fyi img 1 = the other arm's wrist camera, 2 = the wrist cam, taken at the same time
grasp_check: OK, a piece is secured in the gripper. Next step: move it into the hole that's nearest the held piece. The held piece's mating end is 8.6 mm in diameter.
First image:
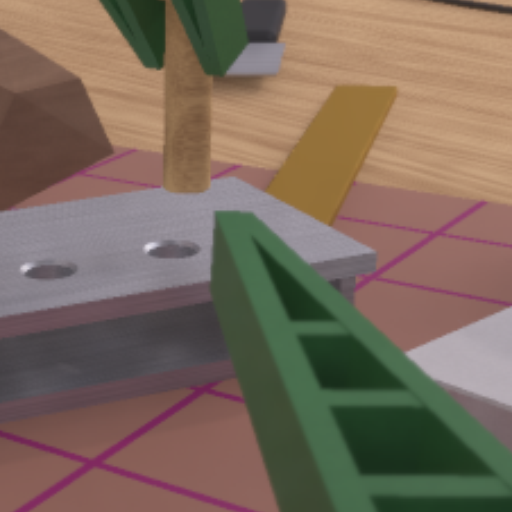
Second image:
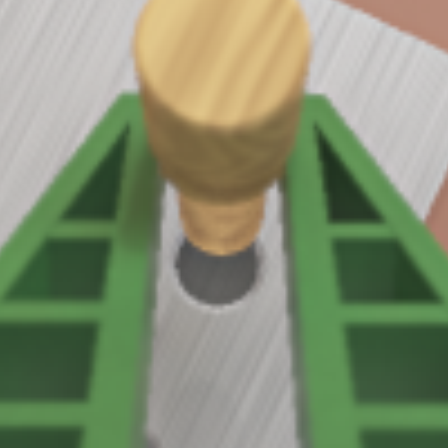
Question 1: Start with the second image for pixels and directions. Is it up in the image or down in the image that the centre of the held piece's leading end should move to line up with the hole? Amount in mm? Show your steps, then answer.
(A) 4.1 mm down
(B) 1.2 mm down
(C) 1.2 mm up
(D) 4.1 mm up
Tip at (221, 213), hole at (217, 263)
Gap along the axis ≈ 10.6 mm
Pushed straight in, it lands at (219, 225)
Its miss has a component of 38.1 px up in the image
Scale that way ≈ 9.22 px/mm
Offset = 38.1 / 9.22 = 4.1 mm
=> A
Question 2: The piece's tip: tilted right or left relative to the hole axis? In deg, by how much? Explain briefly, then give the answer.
Tip at (221, 213)
50 mm back along its center line: (222, 86)
If it were straight, that would be at (240, 131)
The difference has a component of 18.1 px left
At about 13.7 px/mm, that's 18.1 / 13.7 = 1.3 mm
Its back end leans asin(1.3 / 50) = 1° that way, so its tip points right
=> 1° right
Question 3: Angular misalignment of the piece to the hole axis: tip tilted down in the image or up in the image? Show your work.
Tip at (221, 213)
50 mm back along its center line: (222, 86)
If it were straight, that would be at (240, 131)
The difference has a component of 44.8 px up in the image
At about 13.5 px/mm, that's 44.8 / 13.5 = 3.3 mm
Its back end leans asin(3.3 / 50) = 4° that way, so its tip points down in the image
=> down
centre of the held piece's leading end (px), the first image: (186, 189)
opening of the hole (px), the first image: (171, 249)
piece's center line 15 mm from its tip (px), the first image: (187, 108)
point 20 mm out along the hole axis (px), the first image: (171, 144)
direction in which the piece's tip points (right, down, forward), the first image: [0.03, 0.96, 0.29]
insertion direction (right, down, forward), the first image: [0.06, 0.93, 0.36]
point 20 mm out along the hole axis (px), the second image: (222, 244)
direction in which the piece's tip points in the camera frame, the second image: [0.02, 0.20, 0.98]
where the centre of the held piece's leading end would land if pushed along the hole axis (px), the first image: (186, 243)
